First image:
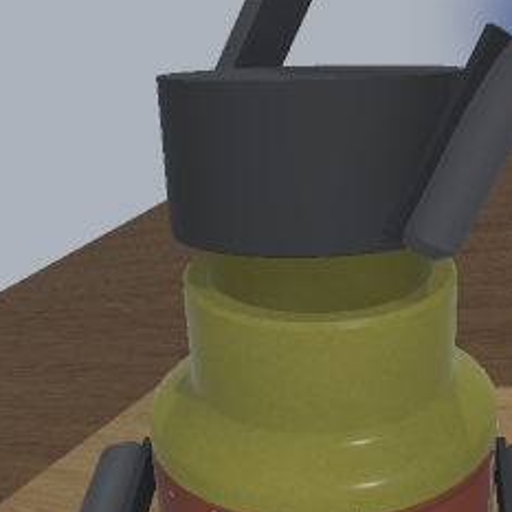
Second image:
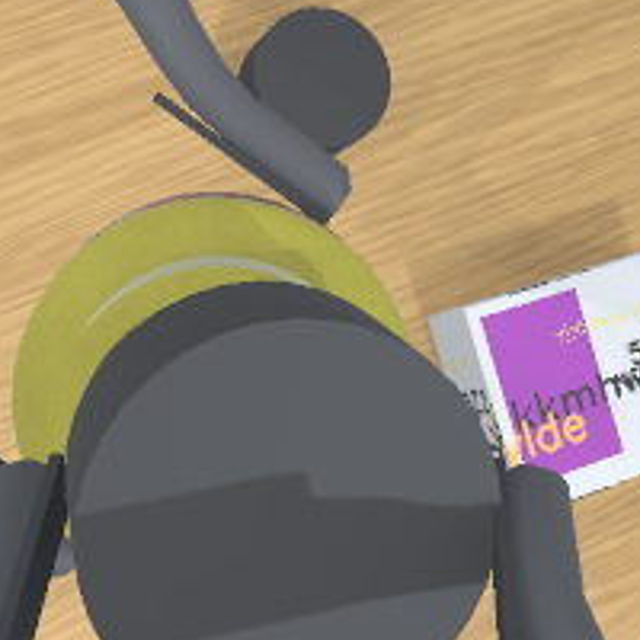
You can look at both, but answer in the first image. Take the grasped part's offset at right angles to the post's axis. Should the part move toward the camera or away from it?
toward

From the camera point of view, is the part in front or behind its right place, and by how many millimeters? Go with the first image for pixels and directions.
Behind, 5.0 mm

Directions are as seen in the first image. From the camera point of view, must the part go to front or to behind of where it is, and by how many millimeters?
To front, 5.0 mm

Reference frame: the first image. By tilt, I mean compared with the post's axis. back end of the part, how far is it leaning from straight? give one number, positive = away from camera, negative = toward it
+9.0°

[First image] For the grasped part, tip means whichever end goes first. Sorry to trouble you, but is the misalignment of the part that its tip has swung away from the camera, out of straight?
No
